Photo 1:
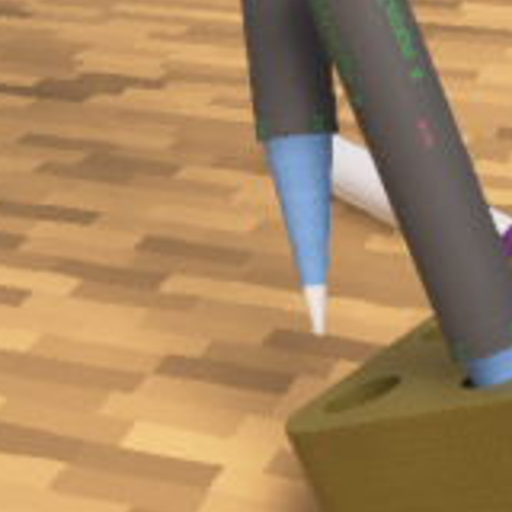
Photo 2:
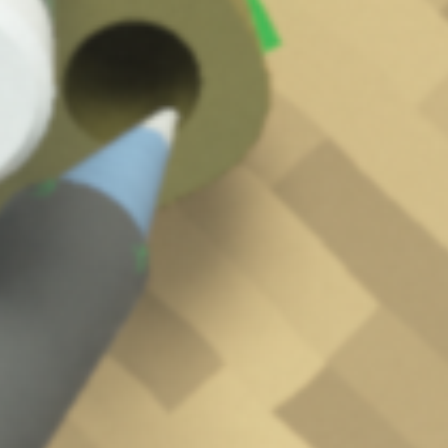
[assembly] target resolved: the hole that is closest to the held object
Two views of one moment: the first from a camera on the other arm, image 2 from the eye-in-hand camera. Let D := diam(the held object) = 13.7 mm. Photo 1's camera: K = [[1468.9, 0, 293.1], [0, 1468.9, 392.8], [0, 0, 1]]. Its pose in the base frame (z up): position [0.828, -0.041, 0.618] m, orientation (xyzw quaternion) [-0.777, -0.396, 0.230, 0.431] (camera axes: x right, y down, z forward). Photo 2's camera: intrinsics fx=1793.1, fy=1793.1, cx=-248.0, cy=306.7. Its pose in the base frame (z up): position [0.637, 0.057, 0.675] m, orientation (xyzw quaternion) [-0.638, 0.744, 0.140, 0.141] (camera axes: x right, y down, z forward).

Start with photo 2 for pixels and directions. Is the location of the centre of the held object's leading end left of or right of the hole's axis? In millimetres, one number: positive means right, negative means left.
3.3
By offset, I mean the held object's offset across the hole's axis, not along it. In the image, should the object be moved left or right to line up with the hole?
Left
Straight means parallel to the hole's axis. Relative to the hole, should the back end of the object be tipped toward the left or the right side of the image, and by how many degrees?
Toward the right side, 17 degrees
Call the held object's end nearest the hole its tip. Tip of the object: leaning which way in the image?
Right
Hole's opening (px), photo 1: [361, 394]
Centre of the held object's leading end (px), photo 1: [319, 334]
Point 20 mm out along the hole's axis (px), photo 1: [316, 287]
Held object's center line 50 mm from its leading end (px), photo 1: [286, 29]
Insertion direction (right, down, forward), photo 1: [0.39, 0.90, 0.21]
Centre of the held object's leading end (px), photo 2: [169, 116]
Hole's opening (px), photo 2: [131, 85]
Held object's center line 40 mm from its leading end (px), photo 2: [40, 294]
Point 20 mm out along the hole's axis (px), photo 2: [139, 157]
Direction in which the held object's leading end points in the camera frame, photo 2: [0.44, -0.44, 0.78]
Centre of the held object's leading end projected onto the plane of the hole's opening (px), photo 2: [162, 72]
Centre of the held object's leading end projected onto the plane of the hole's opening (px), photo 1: [348, 403]
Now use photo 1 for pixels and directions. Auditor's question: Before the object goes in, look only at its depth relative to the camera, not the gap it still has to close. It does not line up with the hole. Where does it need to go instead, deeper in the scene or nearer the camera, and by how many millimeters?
Deeper in the scene, 2.2 mm
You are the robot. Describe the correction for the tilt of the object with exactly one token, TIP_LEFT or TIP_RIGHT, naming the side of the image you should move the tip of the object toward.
TIP_RIGHT
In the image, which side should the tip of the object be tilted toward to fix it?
Right
